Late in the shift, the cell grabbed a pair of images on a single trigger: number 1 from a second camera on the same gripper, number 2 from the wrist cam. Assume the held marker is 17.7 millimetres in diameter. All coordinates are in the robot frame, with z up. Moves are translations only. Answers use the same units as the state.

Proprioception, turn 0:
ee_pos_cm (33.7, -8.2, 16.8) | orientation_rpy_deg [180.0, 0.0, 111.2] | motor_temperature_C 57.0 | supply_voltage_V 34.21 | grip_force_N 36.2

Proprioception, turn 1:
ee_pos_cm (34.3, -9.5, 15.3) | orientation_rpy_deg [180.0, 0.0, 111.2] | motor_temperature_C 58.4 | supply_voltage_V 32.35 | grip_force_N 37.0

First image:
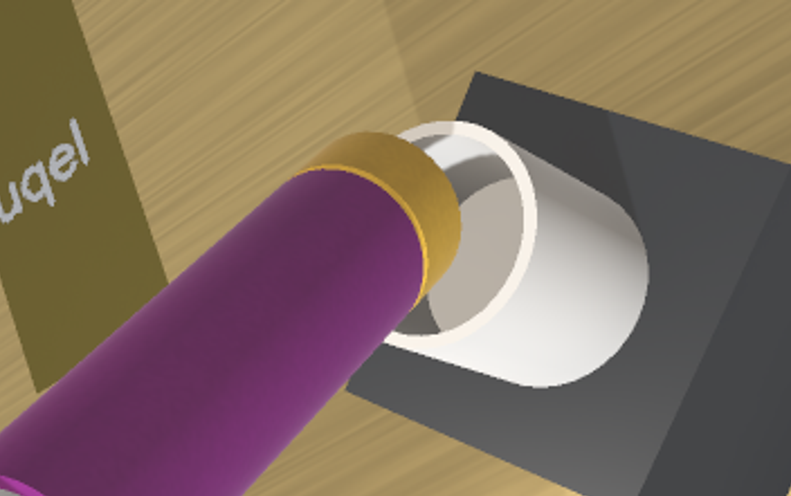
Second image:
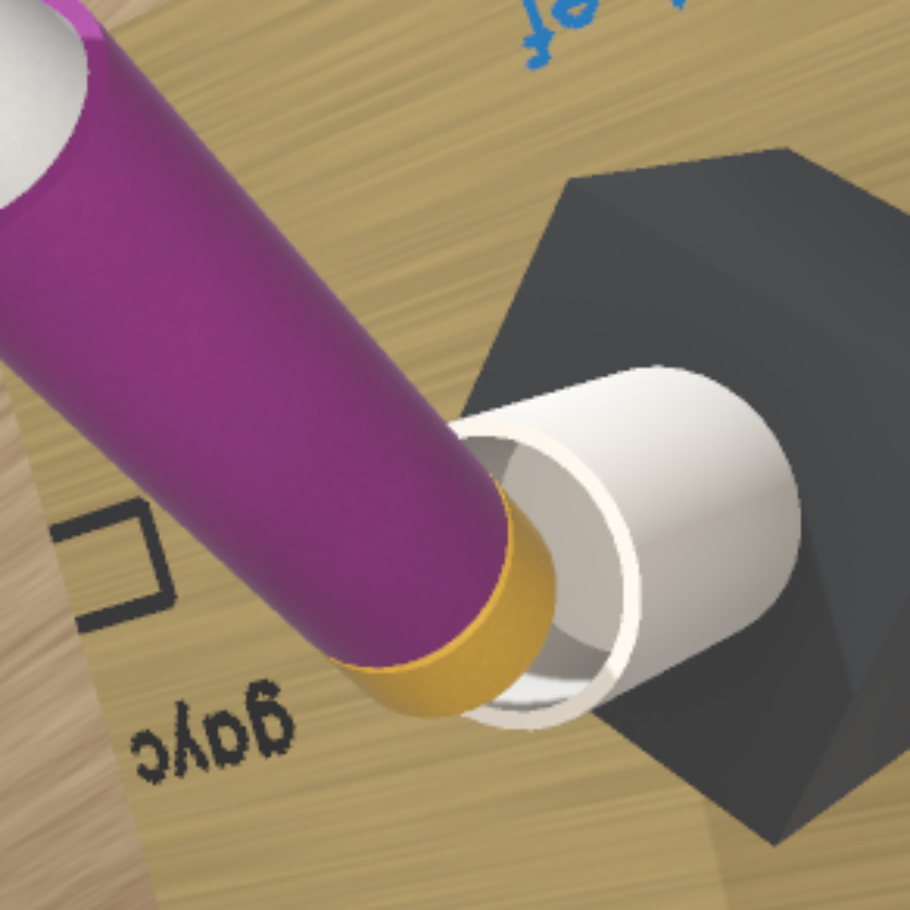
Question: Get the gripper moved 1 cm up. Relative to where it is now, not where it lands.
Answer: (0.0, 0.0, 1.0)
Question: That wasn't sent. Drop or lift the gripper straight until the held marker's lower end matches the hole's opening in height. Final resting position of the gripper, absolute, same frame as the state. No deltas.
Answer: (34.3, -9.5, 14.4)
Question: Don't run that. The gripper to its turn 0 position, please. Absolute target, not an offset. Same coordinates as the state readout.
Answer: (33.7, -8.2, 16.8)
